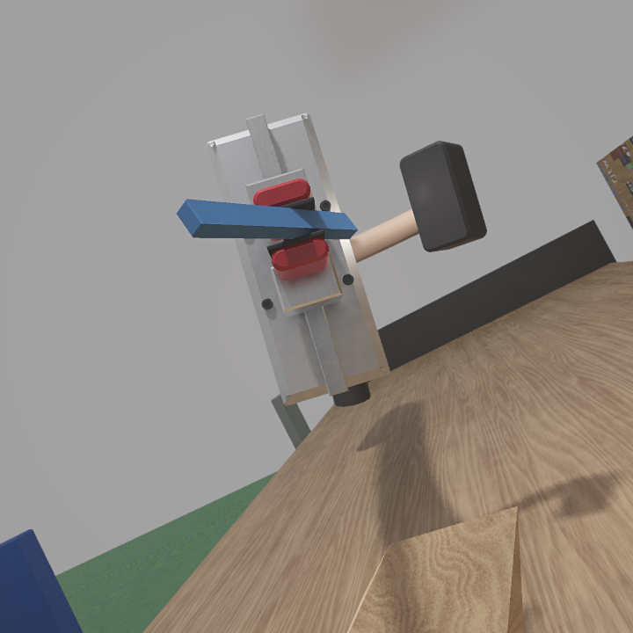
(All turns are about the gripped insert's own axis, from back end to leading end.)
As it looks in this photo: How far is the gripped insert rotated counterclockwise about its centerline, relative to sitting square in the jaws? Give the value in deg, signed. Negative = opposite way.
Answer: 22.0

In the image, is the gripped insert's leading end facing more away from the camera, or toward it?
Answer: Toward

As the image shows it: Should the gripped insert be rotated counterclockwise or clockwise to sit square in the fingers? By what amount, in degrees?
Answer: Clockwise, 22.0°

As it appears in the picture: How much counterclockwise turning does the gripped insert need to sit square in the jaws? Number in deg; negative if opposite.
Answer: -22.0
